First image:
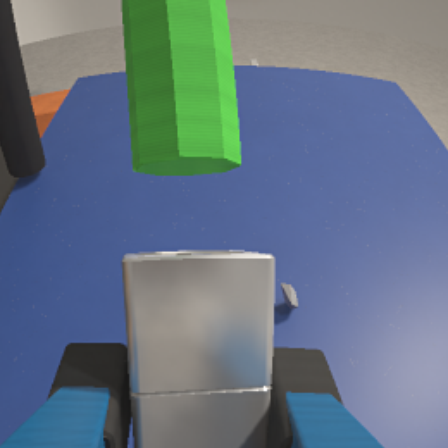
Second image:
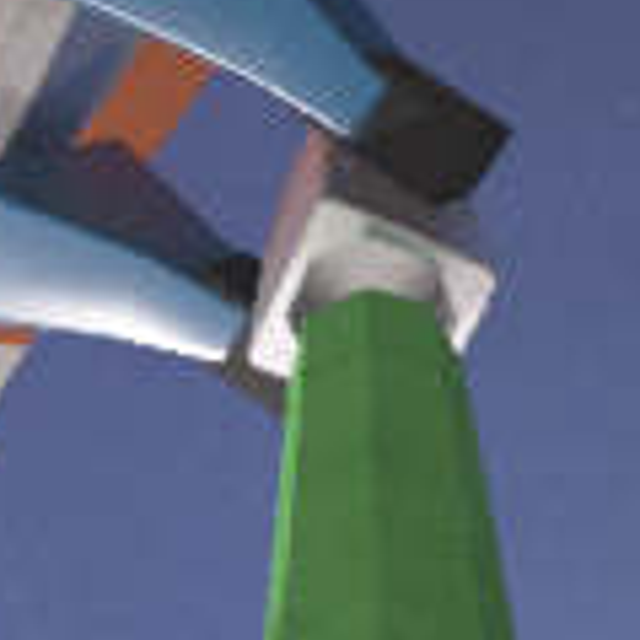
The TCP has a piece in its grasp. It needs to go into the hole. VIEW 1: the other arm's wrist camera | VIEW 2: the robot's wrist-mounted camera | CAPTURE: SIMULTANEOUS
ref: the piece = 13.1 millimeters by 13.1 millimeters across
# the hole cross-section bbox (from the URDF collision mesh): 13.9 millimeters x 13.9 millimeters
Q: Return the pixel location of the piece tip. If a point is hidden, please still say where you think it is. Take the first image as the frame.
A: (186, 168)
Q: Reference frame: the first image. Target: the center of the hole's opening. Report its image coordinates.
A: (190, 252)
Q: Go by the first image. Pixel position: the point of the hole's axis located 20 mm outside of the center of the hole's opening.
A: (182, 107)
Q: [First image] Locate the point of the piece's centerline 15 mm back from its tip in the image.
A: (178, 66)
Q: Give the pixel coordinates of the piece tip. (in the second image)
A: (375, 365)
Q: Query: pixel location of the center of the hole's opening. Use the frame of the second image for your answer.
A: (372, 318)
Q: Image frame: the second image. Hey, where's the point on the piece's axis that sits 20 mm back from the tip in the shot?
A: (381, 471)
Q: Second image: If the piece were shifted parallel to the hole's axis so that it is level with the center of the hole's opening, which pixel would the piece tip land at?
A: (372, 318)
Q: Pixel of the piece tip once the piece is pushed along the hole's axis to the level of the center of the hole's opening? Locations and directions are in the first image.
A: (190, 252)
